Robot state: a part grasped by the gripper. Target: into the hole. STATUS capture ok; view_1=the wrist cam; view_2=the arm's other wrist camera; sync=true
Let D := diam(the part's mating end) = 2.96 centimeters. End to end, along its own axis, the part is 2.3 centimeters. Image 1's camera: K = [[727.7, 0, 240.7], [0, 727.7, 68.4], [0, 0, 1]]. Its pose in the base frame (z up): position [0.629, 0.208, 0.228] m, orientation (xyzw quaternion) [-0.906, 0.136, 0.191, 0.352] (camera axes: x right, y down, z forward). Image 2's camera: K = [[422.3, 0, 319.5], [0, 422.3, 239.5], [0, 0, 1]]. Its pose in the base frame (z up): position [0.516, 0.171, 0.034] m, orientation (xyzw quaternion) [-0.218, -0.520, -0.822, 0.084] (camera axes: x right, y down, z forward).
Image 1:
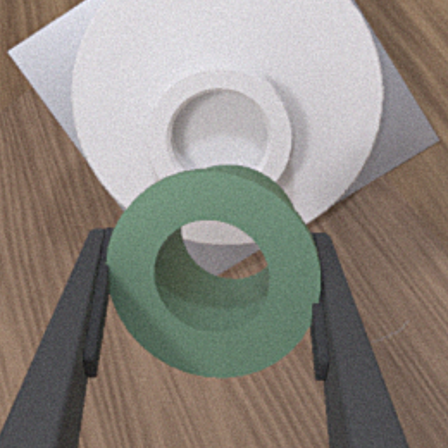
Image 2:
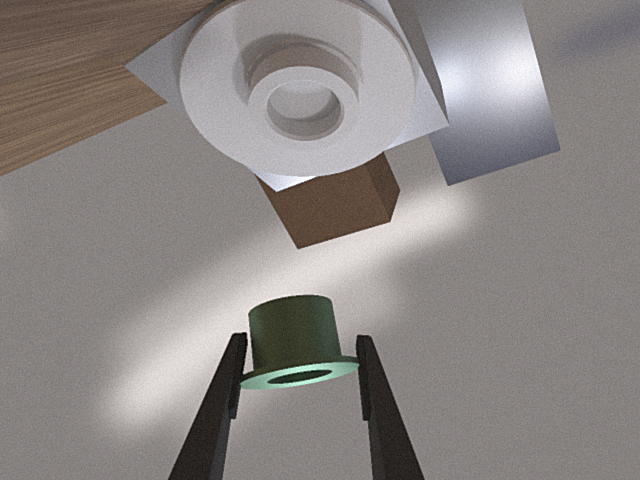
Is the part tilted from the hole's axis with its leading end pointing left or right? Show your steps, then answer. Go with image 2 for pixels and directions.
Leading end at (290, 309)
20 mm back along its center line: (298, 367)
If it were straight, that would be at (288, 367)
The difference has a component of 10.6 px right
At about 3.04 px/mm, that's 10.6 / 3.04 = 3.5 mm
Its tail end leans asin(3.5 / 20) = 10° that way, so its leading end points left
Answer: left
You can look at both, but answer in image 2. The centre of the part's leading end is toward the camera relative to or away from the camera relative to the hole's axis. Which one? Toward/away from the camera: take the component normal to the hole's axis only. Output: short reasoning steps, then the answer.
Image 2: leading end at (290, 309), hole at (303, 112)
Image 1: leading end at (230, 231), hole at (219, 140)
Let g be the gap along the axis, d the offset away from image 2's camera, and s the offset to the right in image 2
s ≈ -2.1 mm
In image 2 it looks 66.2 mm out along the axis: 0.7 g + 0.72 d + 0.01 s = 66.2
In image 1 it looks 19.4 mm out along the axis: 0.3 g - 0.95 d - 0.05 s = 19.4
Solving: g = 87.2 mm, d = 7.2 mm
Answer: away
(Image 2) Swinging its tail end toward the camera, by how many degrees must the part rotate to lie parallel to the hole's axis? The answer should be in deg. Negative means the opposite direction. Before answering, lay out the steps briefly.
If it were straight, the part would be seen about 70° from end-on
It's seen about 73° from end-on
Its tail end leans 73 - 70 = 3° away from the camera, so its leading end points toward the camera
Answer: +3
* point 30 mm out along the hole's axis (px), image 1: (219, 170)
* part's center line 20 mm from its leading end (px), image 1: (214, 269)
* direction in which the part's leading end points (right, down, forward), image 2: [-0.16, -0.89, 0.43]
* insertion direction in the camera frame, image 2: [0.01, -0.87, 0.49]
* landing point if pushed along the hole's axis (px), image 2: (298, 124)
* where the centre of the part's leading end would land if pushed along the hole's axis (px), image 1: (226, 120)
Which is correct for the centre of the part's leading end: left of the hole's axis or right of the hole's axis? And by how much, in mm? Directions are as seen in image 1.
right, 2.6 mm
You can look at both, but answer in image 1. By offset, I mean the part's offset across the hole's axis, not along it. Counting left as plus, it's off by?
-2.6 mm
